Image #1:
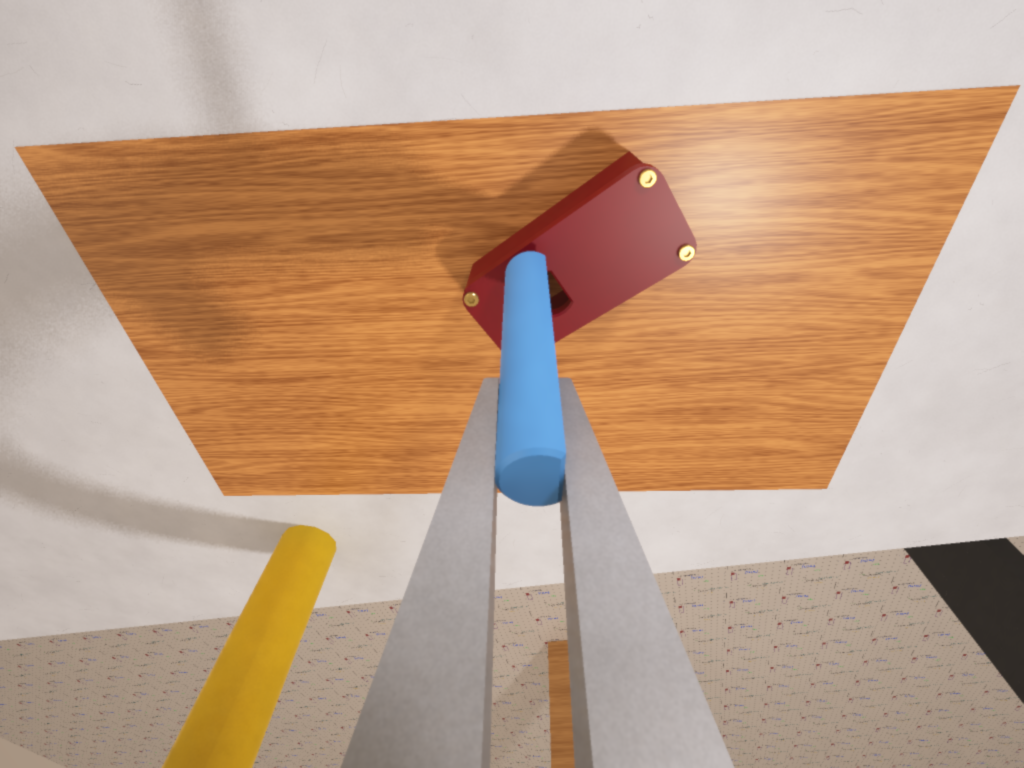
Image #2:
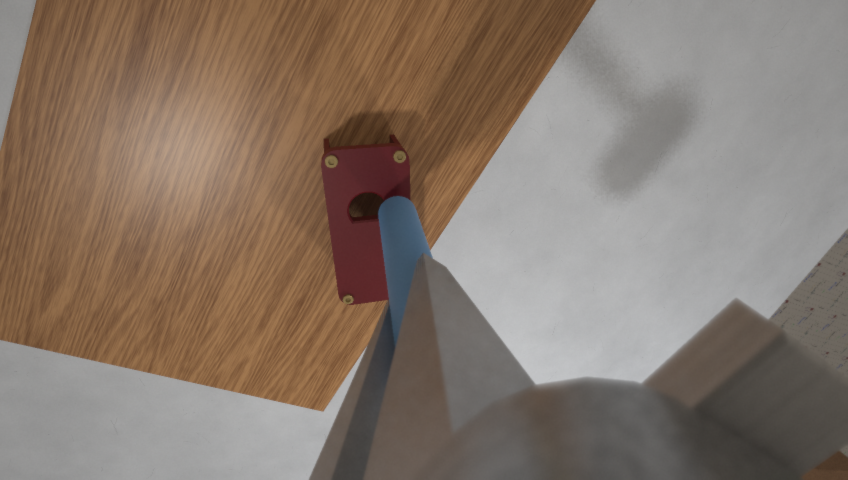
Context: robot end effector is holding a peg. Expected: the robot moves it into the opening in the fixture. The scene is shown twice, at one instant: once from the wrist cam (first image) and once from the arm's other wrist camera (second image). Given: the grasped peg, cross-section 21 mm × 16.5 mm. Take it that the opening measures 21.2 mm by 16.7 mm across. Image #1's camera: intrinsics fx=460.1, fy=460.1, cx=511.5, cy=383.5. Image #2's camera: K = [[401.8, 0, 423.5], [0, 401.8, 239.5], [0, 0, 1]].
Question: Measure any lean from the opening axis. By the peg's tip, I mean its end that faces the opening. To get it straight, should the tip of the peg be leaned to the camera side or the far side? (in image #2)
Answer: Lean it 2° to the camera side.

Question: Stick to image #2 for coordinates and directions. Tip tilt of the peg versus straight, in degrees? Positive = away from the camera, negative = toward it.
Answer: +2°

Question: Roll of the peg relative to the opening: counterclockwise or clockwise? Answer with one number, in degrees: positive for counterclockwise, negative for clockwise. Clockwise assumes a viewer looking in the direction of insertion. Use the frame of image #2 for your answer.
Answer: -36

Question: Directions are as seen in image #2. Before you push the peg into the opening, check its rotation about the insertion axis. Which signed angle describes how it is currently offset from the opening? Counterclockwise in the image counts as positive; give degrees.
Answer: -36°

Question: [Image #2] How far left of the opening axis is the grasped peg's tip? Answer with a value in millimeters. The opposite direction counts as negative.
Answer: -14.9

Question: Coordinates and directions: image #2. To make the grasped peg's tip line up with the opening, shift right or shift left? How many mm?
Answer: 14.9 mm left

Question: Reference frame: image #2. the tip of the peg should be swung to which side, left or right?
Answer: left

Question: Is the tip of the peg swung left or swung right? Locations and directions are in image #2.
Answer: It's swung right.
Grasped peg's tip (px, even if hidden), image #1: [530, 274]
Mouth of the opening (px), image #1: [549, 294]
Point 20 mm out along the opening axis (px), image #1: [551, 314]
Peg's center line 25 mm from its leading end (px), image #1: [531, 302]
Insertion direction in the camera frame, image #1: [0.04, -0.57, 0.82]
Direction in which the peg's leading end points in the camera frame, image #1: [0.01, -0.62, 0.78]
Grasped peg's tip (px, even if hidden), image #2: [397, 213]
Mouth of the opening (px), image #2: [368, 210]
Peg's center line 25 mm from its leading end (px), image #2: [401, 232]
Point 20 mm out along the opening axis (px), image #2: [371, 226]
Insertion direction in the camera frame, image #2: [-0.22, -0.46, 0.86]
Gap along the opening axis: 7.1 mm
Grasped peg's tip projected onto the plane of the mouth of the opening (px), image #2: [395, 208]
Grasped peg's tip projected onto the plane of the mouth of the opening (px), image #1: [530, 268]

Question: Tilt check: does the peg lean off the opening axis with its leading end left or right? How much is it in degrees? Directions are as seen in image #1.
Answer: 1° left
